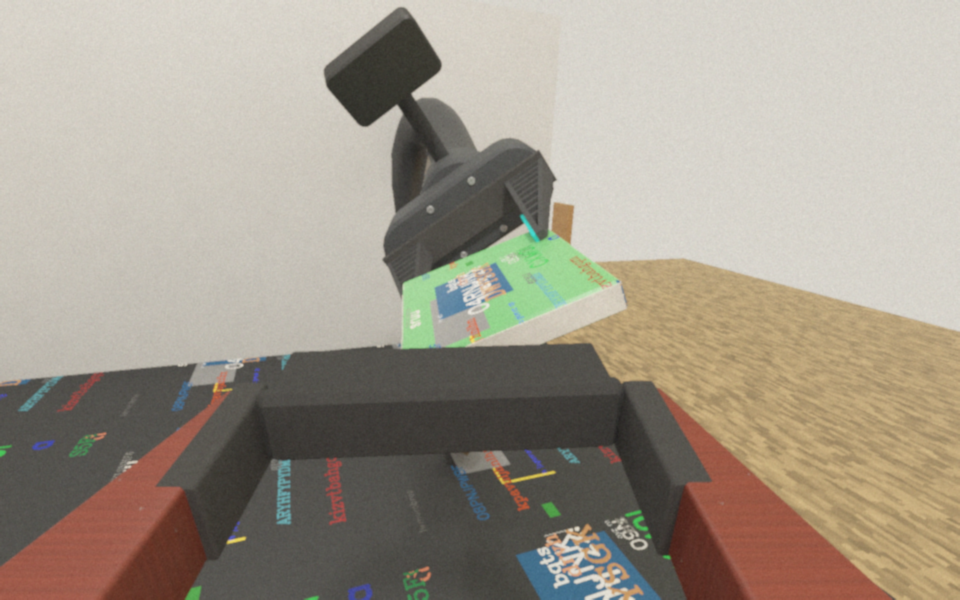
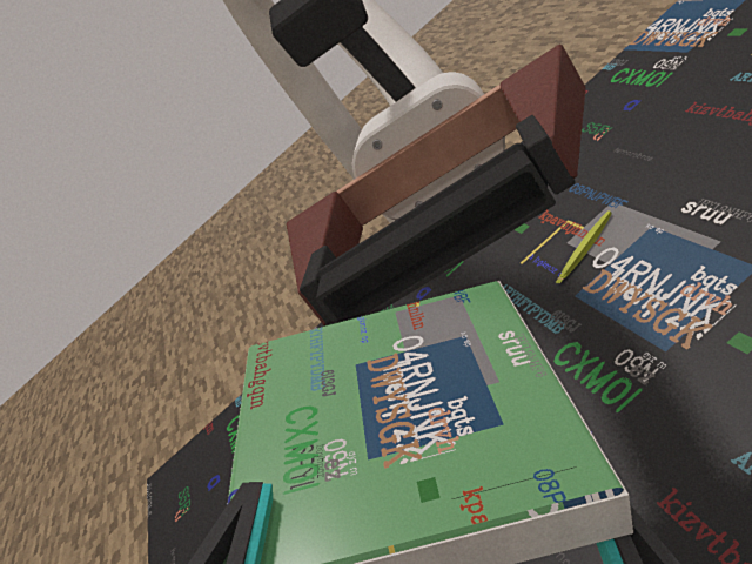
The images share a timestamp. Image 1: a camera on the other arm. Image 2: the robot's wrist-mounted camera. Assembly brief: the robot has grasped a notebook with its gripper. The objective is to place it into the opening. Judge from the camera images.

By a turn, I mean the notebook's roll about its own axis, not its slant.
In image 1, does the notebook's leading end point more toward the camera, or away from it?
Toward
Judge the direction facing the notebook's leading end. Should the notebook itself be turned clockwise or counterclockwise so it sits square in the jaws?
Counterclockwise
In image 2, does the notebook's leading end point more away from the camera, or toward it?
Away
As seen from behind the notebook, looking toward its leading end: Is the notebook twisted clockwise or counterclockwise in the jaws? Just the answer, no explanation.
Counterclockwise
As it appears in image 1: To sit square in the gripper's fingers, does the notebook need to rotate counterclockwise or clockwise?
Counterclockwise
